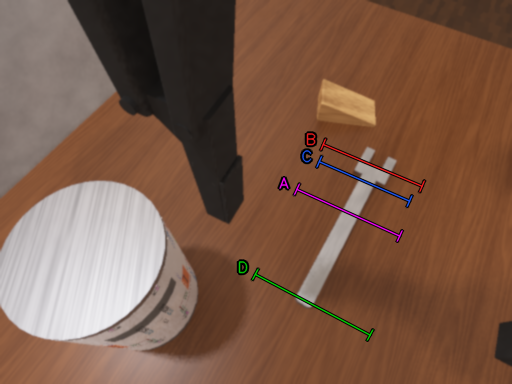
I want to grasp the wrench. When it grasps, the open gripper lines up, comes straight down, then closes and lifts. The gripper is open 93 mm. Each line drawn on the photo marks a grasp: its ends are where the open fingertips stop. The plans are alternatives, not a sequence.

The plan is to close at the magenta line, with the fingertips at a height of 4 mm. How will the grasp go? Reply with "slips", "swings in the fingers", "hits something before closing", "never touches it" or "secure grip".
secure grip

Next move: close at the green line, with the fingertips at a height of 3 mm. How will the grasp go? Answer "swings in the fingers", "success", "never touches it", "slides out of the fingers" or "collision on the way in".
success
